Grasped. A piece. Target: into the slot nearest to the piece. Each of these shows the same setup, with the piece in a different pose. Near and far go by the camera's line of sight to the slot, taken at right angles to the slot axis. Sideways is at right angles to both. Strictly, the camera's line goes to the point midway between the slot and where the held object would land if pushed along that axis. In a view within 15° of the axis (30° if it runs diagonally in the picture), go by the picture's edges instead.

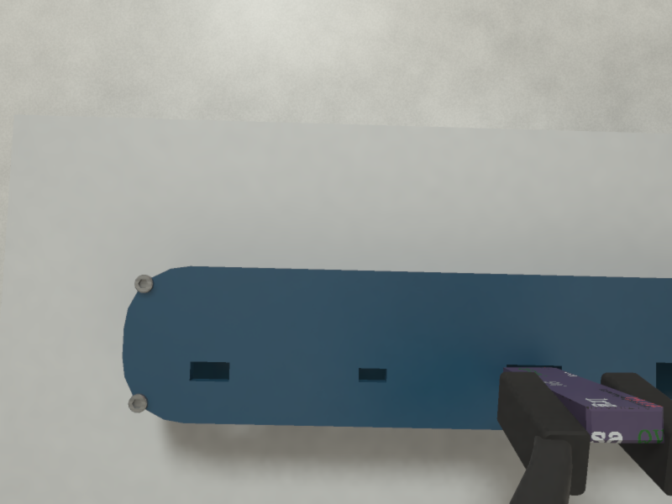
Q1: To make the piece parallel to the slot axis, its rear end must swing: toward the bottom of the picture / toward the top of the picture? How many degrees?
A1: 0°
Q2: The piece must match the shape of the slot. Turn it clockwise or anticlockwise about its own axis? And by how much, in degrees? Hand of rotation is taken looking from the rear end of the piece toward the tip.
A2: 1° clockwise
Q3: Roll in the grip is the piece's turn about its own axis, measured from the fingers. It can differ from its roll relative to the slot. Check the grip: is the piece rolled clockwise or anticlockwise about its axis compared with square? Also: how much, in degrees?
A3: 0°
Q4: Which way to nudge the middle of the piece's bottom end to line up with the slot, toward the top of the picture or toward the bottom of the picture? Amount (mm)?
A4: 0.8 mm up
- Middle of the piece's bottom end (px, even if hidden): (528, 379)
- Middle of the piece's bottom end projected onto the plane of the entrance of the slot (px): (528, 379)
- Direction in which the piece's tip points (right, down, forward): [-0.02, 0.07, 1.00]
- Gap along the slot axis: 0.2 mm

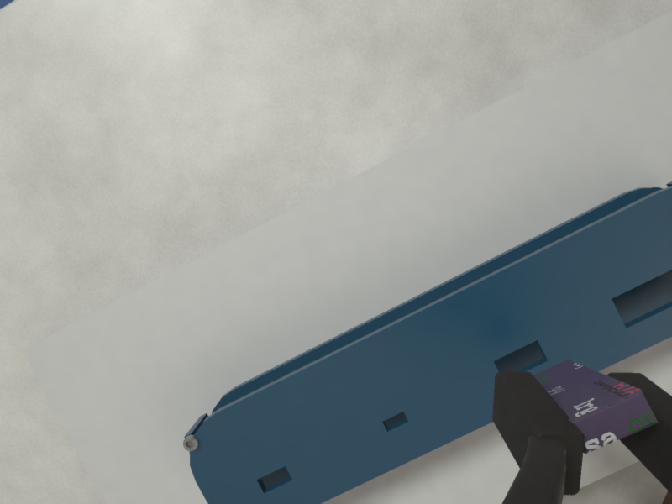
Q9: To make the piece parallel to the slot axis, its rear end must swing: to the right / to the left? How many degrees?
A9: 5° right
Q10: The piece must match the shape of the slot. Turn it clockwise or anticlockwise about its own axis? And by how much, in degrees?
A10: 1° anticlockwise
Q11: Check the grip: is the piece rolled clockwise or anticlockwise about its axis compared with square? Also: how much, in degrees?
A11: 26° anticlockwise
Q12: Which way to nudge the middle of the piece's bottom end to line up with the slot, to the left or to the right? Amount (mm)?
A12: 1.1 mm left
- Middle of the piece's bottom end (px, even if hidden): (548, 381)
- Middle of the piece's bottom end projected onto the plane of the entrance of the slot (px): (524, 356)
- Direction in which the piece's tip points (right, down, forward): [0.13, 0.09, 0.99]
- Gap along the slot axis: 25.6 mm

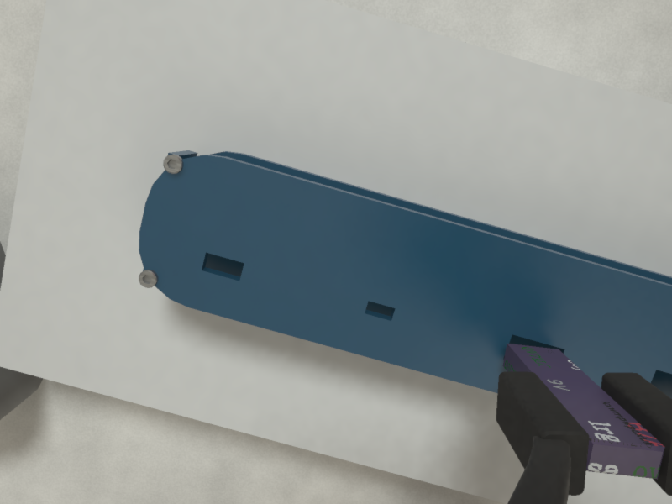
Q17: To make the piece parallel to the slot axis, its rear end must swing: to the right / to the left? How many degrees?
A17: 2° left
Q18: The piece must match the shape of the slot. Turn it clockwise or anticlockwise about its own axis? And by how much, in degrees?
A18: 9° clockwise
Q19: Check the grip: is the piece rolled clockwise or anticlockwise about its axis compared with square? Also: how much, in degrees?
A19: 6° clockwise
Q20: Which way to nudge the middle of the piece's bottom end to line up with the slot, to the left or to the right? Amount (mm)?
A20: 1.8 mm right
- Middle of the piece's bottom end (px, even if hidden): (529, 356)
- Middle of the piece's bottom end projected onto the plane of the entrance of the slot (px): (527, 354)
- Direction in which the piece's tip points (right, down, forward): [-0.01, -0.18, 0.98]
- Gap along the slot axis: 1.9 mm

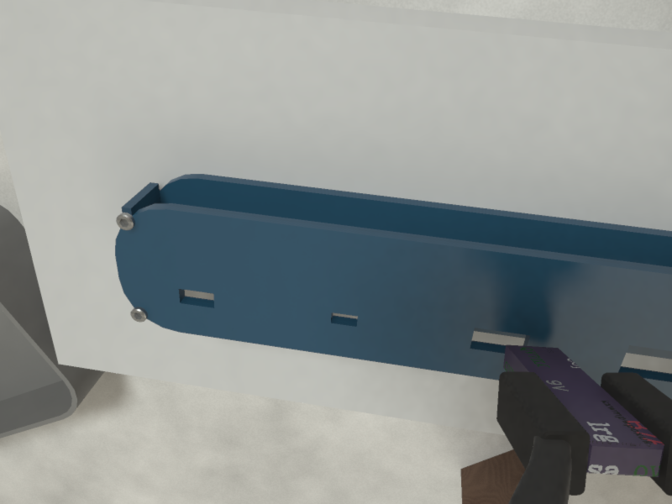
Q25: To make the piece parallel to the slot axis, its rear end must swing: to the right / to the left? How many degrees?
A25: 14° left
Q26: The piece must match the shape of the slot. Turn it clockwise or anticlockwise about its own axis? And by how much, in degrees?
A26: 1° clockwise
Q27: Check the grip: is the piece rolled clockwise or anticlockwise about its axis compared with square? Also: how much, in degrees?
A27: 3° clockwise
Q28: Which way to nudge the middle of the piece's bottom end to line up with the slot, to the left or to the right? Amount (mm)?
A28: 7.7 mm left
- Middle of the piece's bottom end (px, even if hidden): (529, 356)
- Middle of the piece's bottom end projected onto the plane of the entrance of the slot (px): (527, 345)
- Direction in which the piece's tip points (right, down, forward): [-0.01, -0.18, 0.98]
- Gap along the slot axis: 4.9 mm

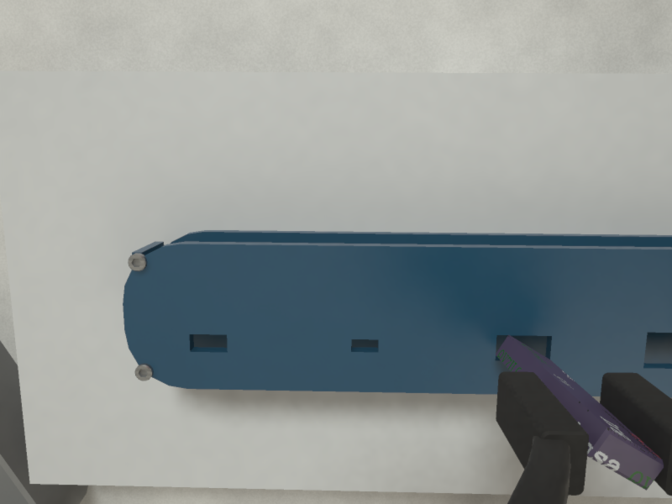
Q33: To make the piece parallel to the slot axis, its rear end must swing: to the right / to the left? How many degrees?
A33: 5° left
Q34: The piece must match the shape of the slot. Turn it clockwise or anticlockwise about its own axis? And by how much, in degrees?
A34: 31° anticlockwise
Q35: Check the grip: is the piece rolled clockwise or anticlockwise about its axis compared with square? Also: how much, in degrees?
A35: 31° clockwise
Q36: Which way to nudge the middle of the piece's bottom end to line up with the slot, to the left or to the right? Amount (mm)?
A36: 1.6 mm right
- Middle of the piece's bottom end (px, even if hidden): (522, 356)
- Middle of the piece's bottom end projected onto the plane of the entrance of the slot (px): (517, 350)
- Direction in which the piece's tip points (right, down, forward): [-0.07, -0.18, 0.98]
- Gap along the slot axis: 4.3 mm

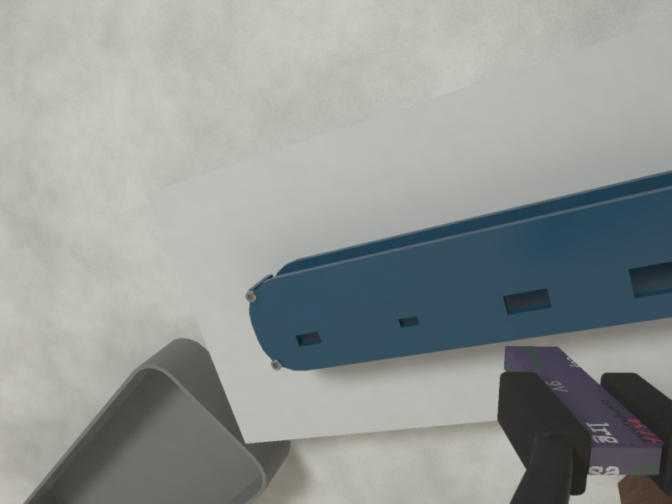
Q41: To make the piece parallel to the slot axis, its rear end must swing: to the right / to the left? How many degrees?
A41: 19° left
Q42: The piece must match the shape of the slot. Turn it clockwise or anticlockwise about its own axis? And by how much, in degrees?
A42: 18° anticlockwise
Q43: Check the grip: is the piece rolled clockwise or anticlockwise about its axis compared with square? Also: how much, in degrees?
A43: 0°
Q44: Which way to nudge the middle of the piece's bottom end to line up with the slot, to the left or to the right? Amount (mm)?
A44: 1.7 mm left
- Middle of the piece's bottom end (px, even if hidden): (529, 356)
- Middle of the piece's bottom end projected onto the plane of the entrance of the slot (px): (532, 291)
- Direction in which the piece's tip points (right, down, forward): [-0.01, -0.18, 0.98]
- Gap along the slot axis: 51.0 mm

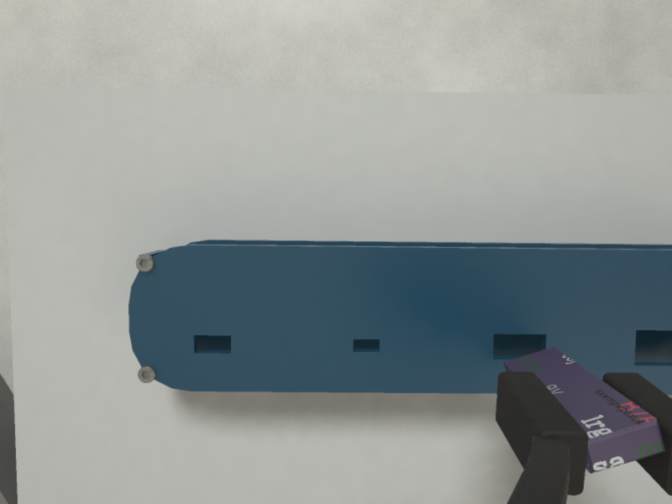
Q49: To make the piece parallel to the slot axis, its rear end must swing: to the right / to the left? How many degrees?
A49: 1° right
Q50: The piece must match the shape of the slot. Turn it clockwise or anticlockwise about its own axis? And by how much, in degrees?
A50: 18° clockwise
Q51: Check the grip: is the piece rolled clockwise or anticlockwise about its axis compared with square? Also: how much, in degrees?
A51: 18° anticlockwise
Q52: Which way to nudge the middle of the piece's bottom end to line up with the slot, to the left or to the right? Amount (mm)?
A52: 0.2 mm left
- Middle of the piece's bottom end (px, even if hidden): (530, 365)
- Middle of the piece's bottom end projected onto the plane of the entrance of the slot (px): (520, 356)
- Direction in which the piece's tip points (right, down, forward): [0.00, -0.08, 1.00]
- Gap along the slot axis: 9.7 mm

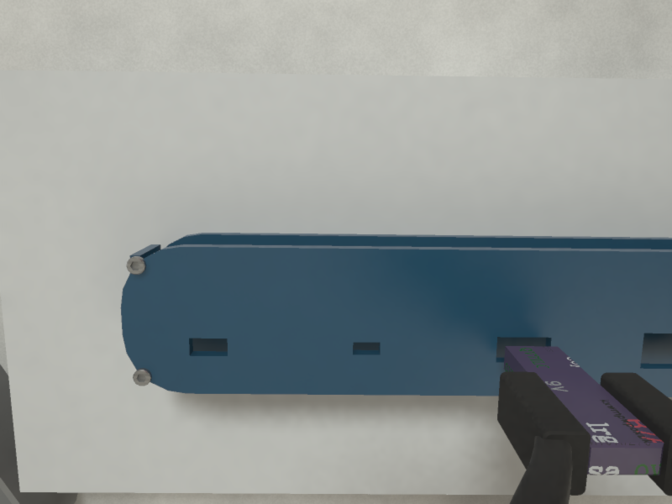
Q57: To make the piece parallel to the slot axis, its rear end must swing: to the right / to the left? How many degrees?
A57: 0°
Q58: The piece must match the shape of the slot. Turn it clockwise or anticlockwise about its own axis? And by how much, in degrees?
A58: 0°
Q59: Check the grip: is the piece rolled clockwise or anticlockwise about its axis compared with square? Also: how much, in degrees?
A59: 0°
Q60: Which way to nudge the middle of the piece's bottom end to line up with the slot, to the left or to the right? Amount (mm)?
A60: 0.0 mm
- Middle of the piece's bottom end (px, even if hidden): (529, 356)
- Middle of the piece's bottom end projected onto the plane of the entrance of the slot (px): (523, 349)
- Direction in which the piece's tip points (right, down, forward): [-0.01, -0.18, 0.98]
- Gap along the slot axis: 5.5 mm
